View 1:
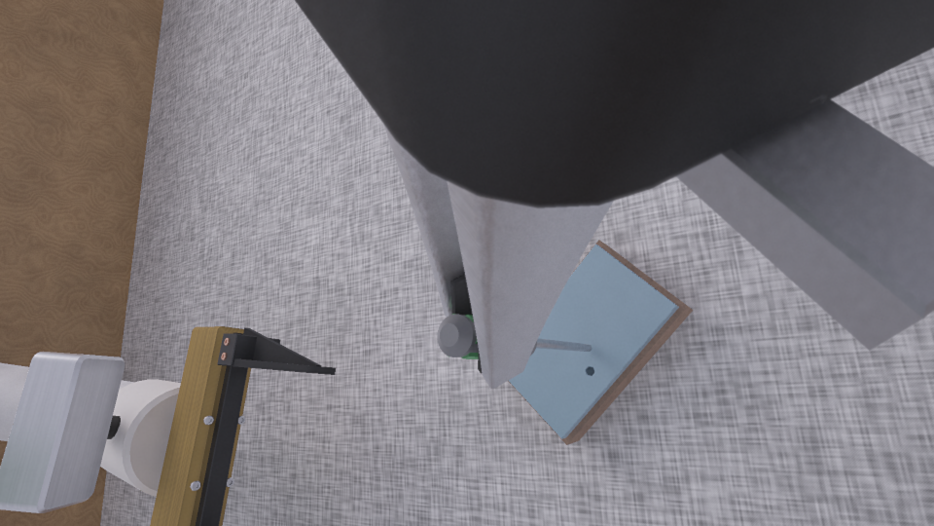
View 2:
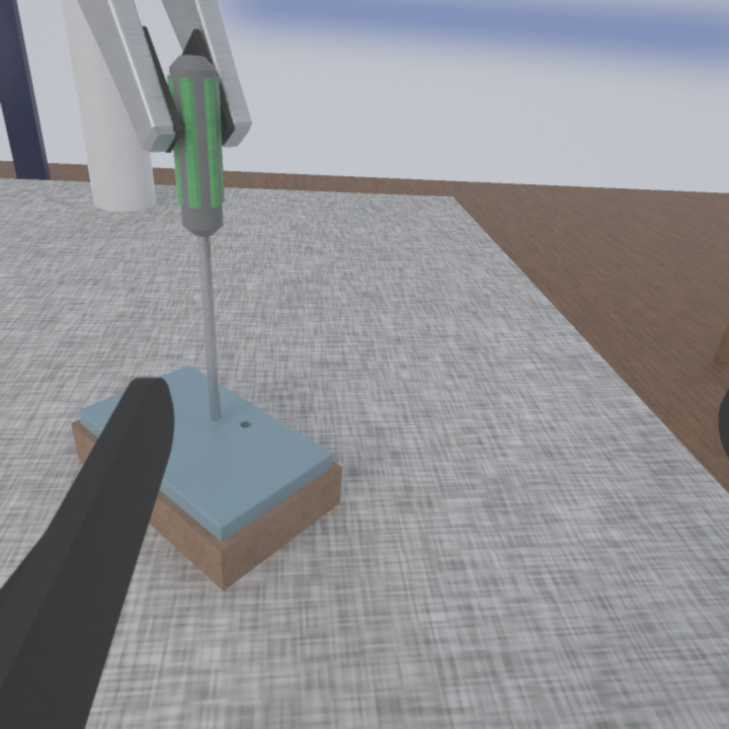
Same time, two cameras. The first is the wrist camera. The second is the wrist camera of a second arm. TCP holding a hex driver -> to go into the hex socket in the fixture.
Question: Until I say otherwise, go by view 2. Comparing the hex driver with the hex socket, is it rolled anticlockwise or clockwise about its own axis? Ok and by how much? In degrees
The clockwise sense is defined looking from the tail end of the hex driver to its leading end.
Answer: Unclear from this view: somewhere between 8 deg clockwise and 24 deg anticlockwise. I'd look again from closer, or from another side.
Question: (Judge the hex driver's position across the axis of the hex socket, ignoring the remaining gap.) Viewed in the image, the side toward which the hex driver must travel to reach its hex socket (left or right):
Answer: Right
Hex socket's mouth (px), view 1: (590, 371)
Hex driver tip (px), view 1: (588, 348)
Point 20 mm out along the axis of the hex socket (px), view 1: (576, 371)
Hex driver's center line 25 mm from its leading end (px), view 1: (570, 346)
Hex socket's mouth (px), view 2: (245, 423)
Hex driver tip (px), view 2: (215, 418)
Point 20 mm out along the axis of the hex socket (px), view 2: (244, 379)
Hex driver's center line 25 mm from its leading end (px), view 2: (212, 362)
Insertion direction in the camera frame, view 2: [-0.07, 0.86, 0.50]
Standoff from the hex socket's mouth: 2 mm
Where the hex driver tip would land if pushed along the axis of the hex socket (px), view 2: (216, 422)
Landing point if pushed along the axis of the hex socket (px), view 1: (589, 348)
